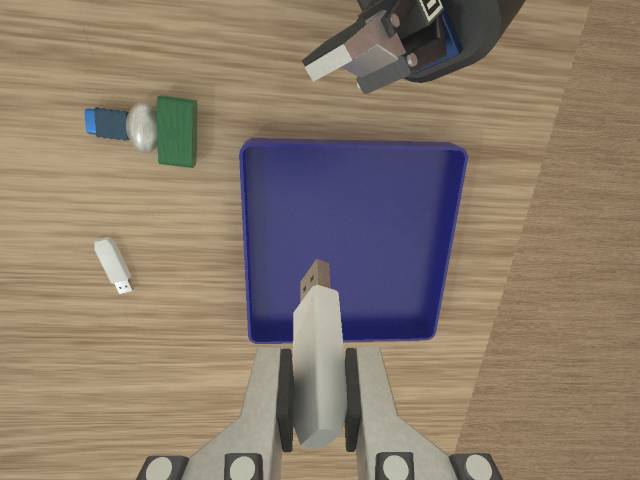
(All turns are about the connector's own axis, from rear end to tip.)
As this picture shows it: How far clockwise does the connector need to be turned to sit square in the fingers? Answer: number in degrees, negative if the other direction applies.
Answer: -26
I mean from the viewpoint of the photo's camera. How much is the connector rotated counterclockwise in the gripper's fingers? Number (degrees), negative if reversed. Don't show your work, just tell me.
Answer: -26
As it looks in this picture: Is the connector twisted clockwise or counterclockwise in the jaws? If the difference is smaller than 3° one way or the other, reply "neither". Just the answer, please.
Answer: clockwise
